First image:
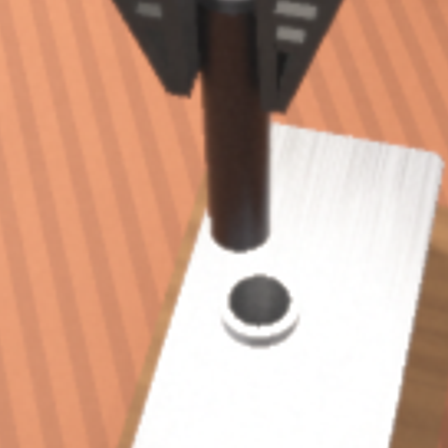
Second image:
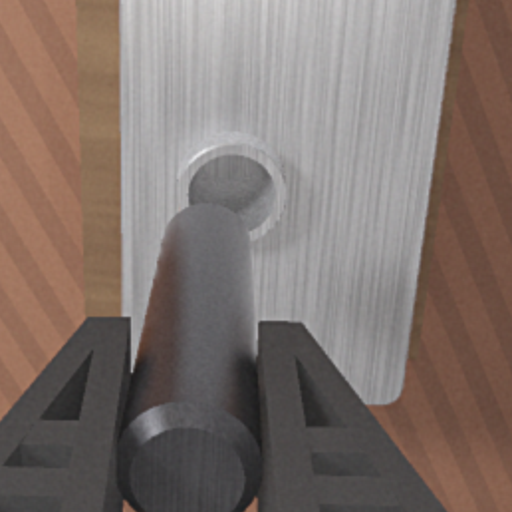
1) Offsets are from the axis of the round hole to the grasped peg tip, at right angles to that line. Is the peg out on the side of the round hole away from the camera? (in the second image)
No
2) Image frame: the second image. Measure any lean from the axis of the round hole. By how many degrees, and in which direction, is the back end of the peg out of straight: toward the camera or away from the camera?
7.2°, toward the camera
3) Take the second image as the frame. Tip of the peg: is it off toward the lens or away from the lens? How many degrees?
Away from the lens, 7.2°
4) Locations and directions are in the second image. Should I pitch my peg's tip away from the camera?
No.
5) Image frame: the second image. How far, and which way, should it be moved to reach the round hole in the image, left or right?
4.6 mm right
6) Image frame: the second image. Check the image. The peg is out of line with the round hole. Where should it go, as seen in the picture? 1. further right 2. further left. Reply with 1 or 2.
1
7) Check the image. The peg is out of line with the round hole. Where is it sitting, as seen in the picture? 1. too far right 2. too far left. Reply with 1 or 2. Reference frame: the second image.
2
